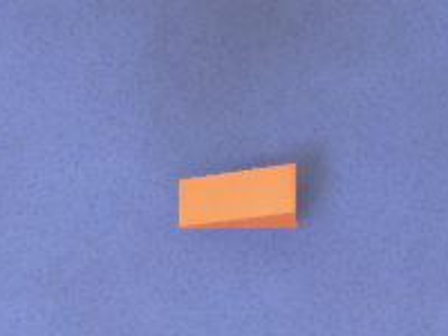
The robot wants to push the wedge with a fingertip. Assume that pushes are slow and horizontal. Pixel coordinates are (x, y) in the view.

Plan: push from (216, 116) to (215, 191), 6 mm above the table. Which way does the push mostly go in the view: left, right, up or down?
down

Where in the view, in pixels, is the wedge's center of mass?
(252, 198)

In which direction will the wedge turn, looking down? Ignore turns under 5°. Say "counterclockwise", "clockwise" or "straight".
counterclockwise
